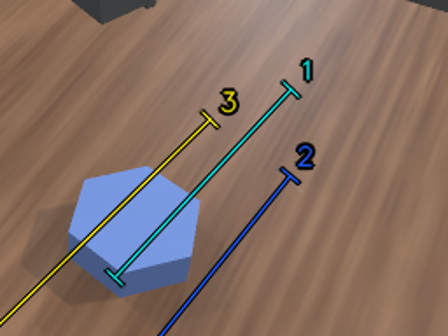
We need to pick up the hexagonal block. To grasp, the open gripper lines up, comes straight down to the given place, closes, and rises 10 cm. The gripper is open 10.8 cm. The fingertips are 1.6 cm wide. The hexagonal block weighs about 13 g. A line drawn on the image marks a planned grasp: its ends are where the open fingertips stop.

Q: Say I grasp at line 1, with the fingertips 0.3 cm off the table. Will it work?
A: No.
